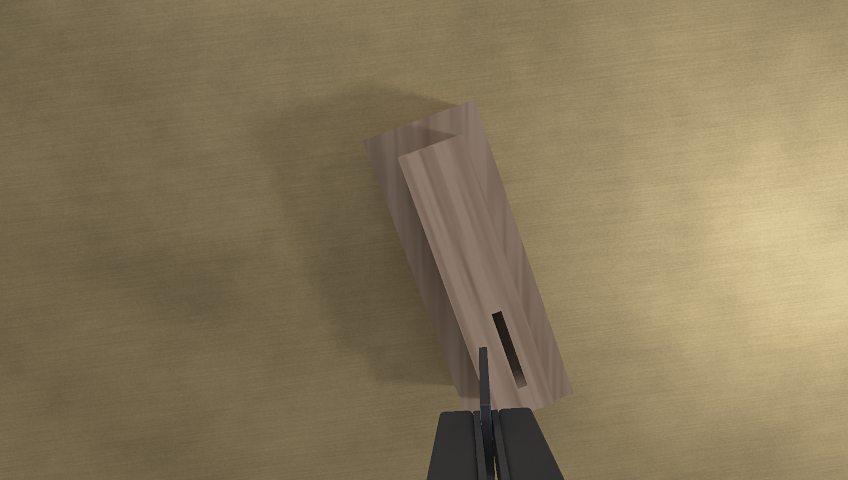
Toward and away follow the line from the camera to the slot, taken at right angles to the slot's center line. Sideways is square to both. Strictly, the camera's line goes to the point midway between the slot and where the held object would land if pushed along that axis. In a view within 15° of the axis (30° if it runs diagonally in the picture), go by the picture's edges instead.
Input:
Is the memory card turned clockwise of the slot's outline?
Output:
Yes.
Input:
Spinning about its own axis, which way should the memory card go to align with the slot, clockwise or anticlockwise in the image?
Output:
It should go anticlockwise.
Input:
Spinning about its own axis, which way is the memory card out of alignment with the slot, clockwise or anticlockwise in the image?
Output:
It's out clockwise.
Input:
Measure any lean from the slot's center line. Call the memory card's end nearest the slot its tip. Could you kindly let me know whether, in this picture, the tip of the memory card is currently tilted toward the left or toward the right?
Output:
The tip is tilted toward the right.
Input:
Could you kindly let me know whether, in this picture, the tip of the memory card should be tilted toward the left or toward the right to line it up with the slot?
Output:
The tip should be tilted toward the left.
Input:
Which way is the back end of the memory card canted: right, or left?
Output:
It's canted left.
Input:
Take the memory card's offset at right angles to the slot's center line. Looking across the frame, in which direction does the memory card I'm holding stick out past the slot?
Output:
To the left.
